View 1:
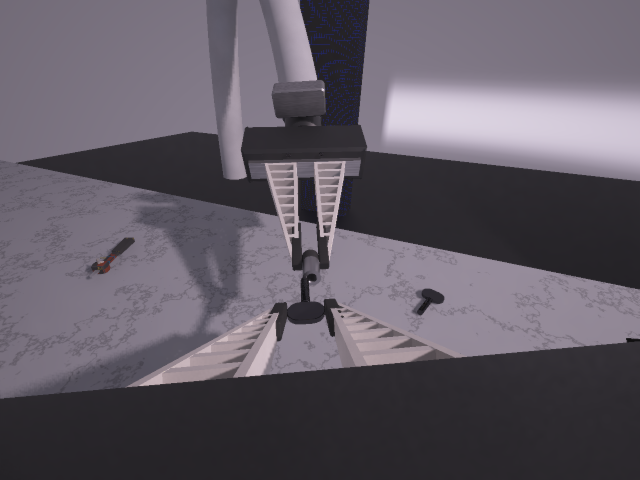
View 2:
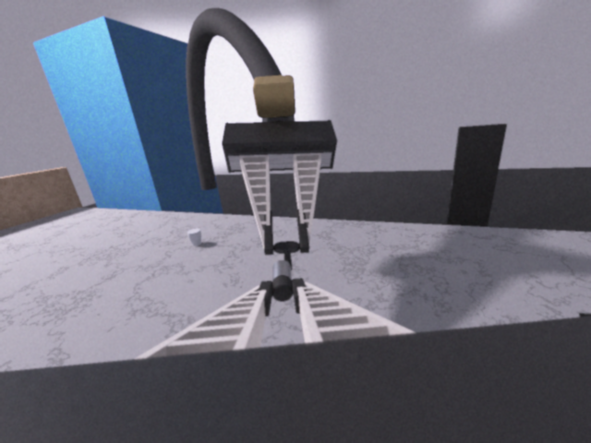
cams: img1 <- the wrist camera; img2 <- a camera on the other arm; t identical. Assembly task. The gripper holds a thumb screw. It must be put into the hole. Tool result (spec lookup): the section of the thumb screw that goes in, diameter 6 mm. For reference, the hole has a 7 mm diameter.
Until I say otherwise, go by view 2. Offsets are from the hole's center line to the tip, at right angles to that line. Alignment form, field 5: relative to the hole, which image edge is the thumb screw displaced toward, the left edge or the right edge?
Right edge

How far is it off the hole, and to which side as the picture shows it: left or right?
5.2 mm to the right

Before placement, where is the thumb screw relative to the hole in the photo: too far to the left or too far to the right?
It's too far to the right.
